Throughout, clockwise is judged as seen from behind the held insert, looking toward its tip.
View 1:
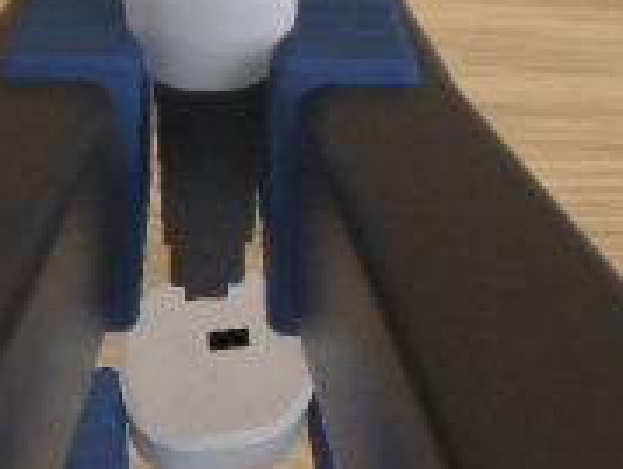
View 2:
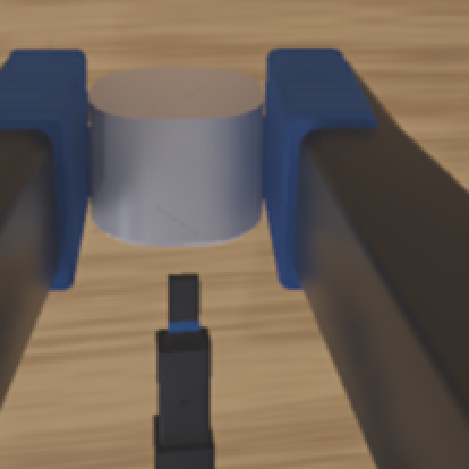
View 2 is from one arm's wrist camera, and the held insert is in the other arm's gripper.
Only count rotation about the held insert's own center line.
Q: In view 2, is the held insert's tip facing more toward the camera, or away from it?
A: toward
